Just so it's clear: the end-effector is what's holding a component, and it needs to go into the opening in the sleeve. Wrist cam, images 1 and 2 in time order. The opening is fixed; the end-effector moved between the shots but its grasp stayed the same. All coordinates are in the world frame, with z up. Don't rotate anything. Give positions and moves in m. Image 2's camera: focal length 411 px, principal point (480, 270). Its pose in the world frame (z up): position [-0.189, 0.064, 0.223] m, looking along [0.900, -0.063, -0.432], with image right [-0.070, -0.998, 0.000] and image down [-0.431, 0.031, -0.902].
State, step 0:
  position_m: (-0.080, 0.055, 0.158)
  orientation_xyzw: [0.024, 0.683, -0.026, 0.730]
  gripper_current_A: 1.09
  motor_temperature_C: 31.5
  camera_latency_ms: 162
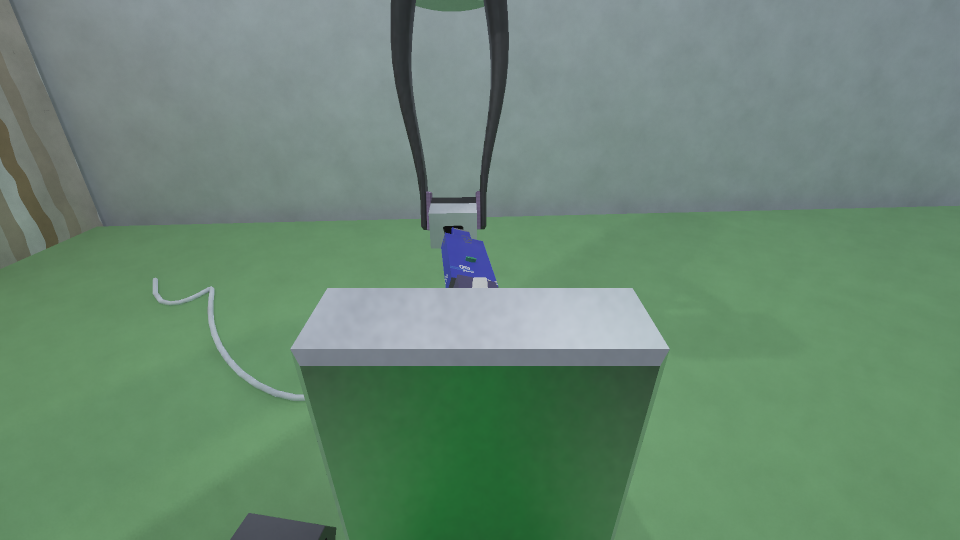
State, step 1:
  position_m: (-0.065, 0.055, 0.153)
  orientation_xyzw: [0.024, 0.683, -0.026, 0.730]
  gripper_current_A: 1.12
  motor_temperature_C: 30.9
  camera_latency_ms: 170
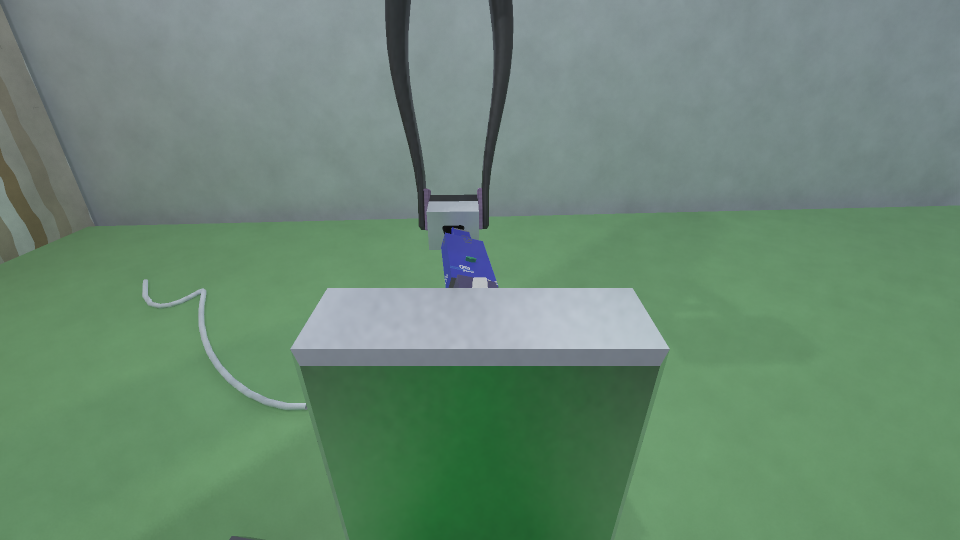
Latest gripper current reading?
1.12 A

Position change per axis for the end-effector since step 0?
(0.015, 0.000, -0.005)
